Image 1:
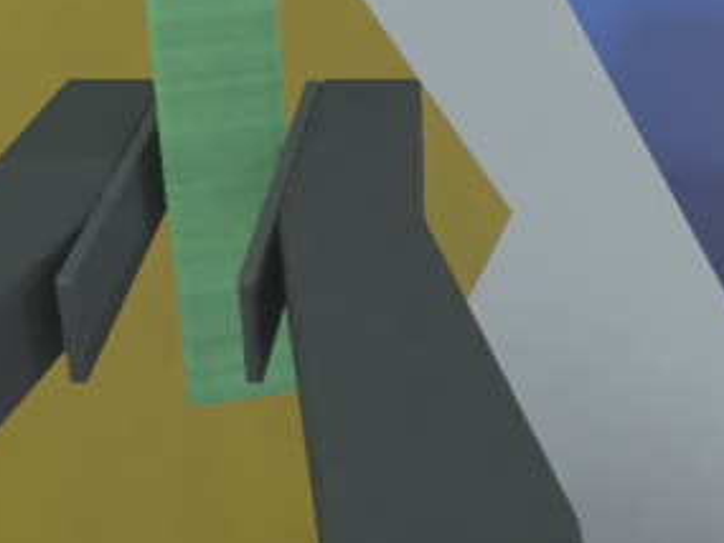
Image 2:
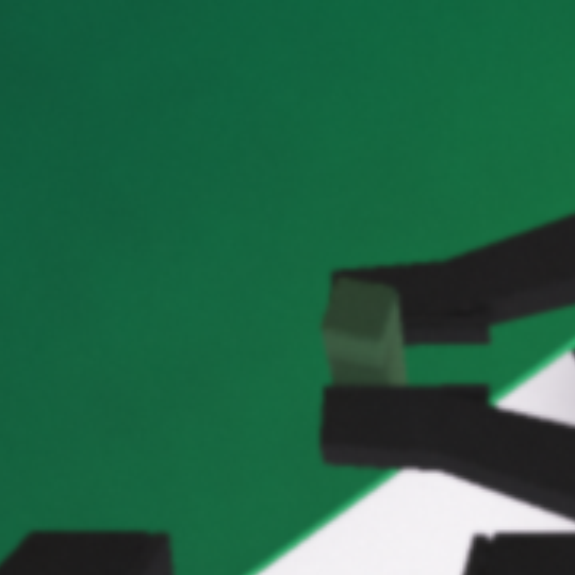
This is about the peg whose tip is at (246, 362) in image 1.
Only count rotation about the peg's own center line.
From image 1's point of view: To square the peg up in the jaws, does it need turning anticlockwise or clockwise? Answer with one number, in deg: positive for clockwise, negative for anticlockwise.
+13
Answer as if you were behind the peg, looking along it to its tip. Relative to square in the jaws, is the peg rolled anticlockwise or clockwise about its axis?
Anticlockwise
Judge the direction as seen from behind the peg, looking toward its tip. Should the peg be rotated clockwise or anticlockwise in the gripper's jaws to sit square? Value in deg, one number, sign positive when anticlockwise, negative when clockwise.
-13
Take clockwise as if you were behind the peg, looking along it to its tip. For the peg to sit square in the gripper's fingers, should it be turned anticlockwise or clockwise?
Clockwise
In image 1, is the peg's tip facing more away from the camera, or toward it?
Away
